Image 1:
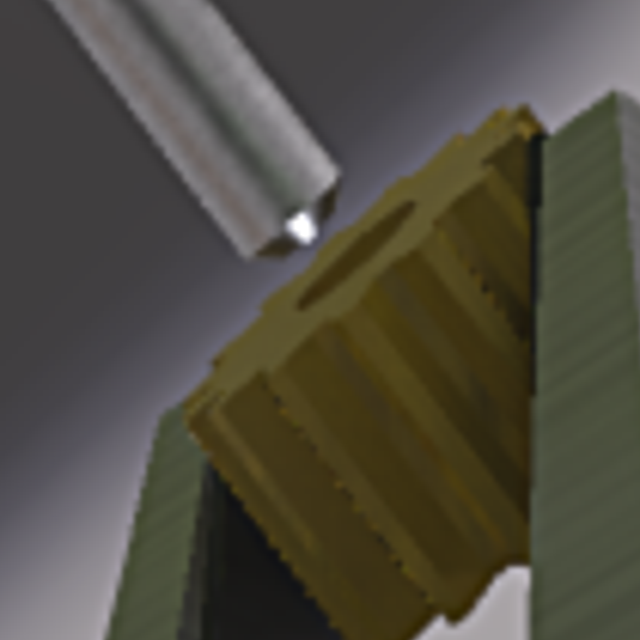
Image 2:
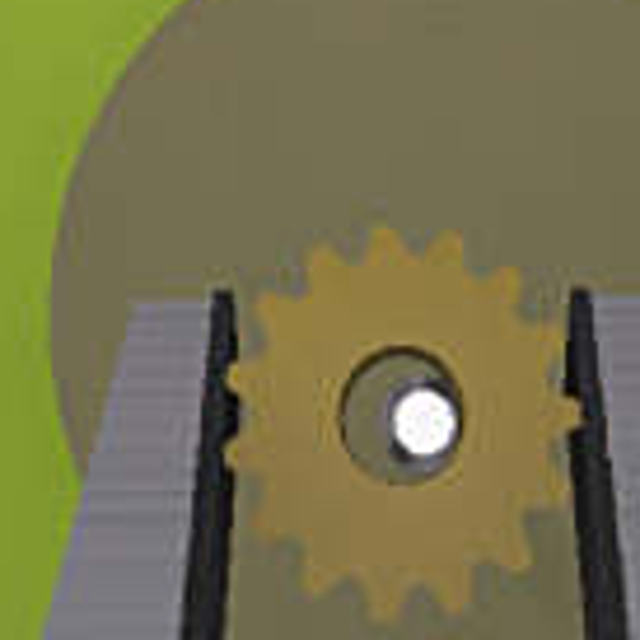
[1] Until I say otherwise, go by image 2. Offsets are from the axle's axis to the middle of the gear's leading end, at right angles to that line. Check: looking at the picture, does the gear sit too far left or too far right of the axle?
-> Too far left
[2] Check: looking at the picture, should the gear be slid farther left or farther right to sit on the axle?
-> Farther right
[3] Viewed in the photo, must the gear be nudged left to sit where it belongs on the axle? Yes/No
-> No
